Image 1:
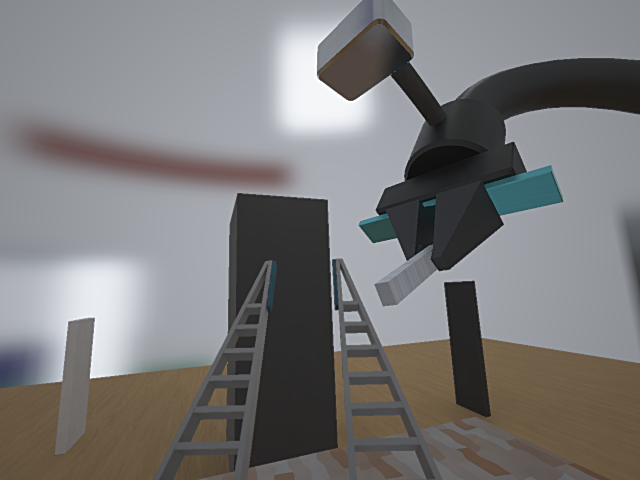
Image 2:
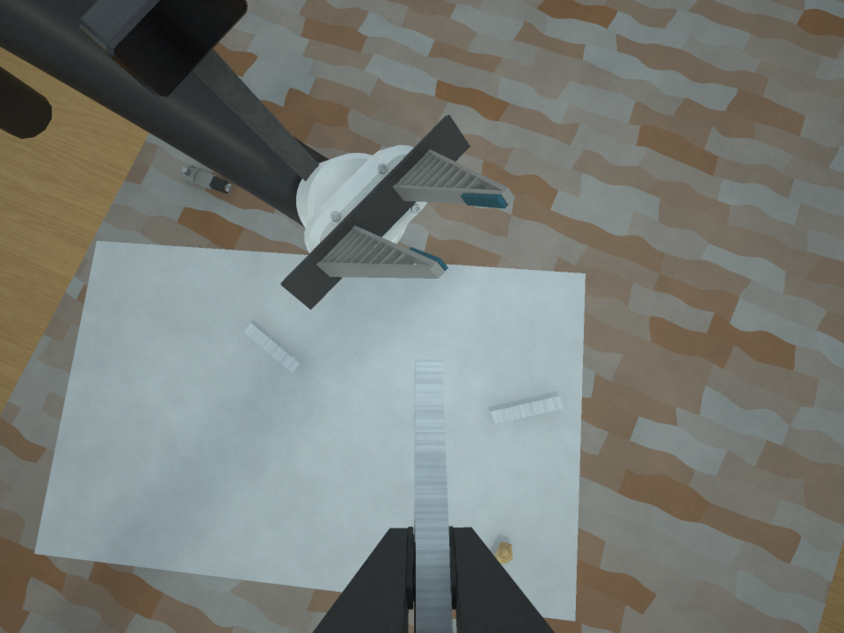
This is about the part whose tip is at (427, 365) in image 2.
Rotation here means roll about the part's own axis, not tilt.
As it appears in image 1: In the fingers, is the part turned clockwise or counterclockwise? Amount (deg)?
3.9° counterclockwise
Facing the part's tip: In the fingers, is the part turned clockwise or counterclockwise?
counterclockwise
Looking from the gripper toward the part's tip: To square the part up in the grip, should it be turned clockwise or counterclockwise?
counterclockwise
